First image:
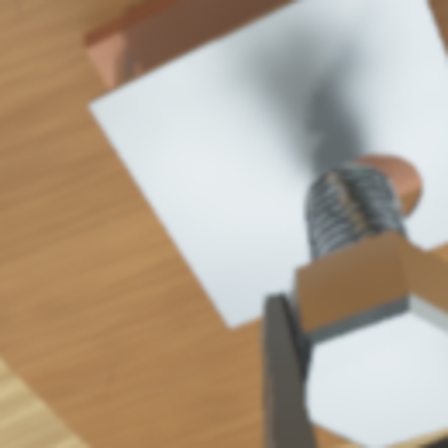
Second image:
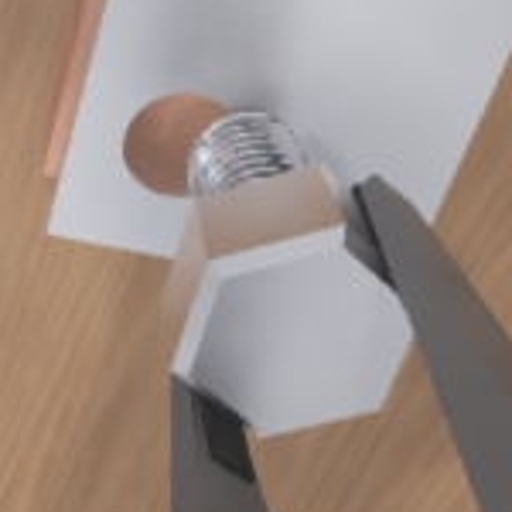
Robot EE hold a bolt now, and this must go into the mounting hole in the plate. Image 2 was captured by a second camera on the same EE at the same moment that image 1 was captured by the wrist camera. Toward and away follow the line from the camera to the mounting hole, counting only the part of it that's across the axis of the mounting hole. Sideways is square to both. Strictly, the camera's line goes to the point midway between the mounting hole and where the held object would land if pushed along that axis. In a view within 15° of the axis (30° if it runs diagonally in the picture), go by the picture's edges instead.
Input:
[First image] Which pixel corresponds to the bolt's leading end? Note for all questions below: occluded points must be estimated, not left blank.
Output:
[348, 201]

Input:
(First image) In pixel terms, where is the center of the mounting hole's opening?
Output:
[375, 194]

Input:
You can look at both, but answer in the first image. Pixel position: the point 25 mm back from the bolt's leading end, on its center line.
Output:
[365, 275]

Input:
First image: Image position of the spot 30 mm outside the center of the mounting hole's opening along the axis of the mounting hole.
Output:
[404, 278]

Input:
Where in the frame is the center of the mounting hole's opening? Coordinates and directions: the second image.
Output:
[181, 146]

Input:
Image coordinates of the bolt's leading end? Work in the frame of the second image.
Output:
[244, 162]

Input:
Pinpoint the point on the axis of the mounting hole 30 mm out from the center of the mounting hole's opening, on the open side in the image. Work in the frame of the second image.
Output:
[194, 233]

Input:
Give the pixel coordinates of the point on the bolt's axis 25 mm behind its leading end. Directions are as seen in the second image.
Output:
[267, 235]

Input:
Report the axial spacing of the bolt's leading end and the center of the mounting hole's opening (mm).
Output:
11.0

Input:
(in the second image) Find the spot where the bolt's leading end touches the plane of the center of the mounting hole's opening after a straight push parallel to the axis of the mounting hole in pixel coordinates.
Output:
[237, 132]

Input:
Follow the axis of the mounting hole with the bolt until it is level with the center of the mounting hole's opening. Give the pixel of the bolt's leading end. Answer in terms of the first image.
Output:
[339, 173]

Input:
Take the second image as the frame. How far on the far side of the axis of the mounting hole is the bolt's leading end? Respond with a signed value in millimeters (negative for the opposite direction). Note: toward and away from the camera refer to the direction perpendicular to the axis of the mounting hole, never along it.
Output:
-0.4

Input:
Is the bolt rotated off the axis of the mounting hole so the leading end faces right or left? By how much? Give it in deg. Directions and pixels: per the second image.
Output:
2° left

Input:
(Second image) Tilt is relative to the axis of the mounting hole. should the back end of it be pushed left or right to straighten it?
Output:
left

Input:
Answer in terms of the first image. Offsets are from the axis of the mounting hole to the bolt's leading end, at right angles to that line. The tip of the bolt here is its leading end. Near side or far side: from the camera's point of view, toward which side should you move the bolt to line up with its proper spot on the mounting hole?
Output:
Far side
